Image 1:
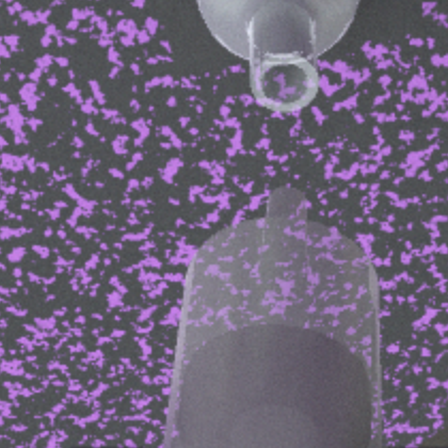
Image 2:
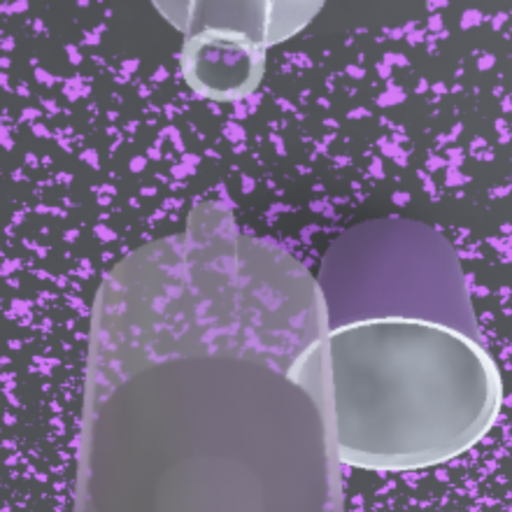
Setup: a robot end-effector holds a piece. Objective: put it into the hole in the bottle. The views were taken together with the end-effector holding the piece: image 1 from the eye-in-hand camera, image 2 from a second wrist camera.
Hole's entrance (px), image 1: (284, 83)
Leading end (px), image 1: (287, 201)
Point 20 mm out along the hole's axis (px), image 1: (290, 171)
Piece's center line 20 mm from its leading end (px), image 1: (280, 314)
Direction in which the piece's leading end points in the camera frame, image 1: [0.02, -0.75, 0.67]
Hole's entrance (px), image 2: (222, 65)
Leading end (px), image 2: (210, 219)
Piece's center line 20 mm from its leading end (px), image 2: (210, 352)
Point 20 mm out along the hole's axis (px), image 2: (208, 168)
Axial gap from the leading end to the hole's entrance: 27.3 mm
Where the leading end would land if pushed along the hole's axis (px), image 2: (229, 73)
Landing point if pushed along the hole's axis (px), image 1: (279, 77)
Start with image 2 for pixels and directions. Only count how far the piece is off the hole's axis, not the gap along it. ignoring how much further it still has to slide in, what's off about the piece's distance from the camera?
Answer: it's too far
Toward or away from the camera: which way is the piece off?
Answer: Away from the camera
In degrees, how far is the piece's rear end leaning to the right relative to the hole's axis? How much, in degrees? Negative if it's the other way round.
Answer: 4
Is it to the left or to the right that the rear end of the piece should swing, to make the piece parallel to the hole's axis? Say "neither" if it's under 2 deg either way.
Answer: Left
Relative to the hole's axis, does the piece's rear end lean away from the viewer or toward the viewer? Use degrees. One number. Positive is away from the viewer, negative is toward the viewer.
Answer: -1
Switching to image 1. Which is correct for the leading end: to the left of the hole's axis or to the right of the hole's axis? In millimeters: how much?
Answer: 0.8 mm left
